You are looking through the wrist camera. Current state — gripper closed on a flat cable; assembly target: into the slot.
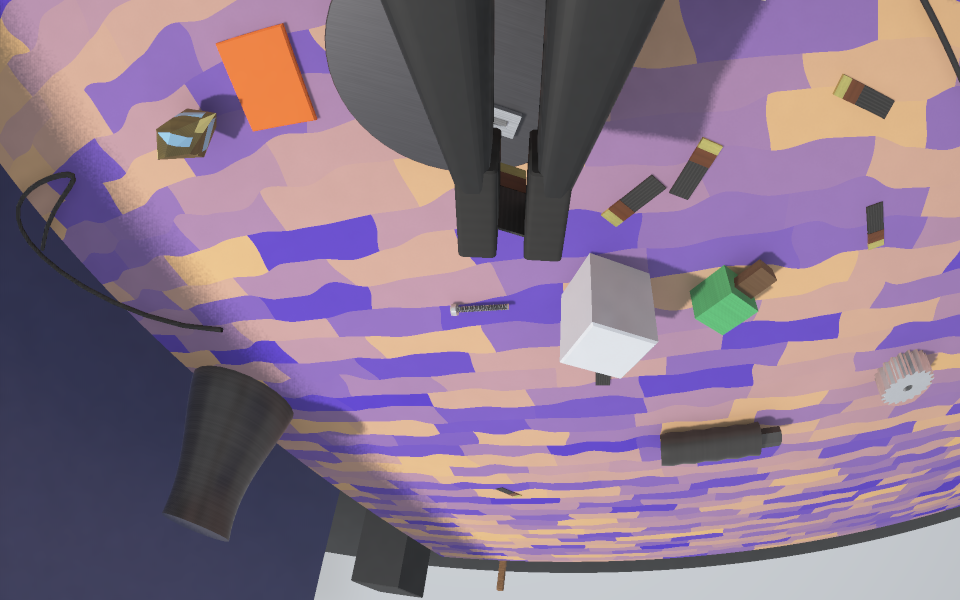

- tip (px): (511, 167)
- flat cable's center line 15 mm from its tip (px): (509, 202)
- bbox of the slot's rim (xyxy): [477, 112, 507, 127]
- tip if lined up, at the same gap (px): (483, 163)
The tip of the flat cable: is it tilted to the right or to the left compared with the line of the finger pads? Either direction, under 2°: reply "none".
none
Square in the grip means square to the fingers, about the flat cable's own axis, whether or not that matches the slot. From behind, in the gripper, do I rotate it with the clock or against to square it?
against
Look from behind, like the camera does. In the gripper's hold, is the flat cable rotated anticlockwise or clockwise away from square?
It's rotated clockwise by 19 degrees.
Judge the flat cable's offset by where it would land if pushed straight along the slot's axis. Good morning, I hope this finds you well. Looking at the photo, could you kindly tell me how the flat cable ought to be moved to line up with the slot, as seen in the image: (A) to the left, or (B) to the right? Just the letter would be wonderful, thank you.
A
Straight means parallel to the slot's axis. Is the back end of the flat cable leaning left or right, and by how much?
Right, 3°
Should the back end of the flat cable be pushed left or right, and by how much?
Left, 3°
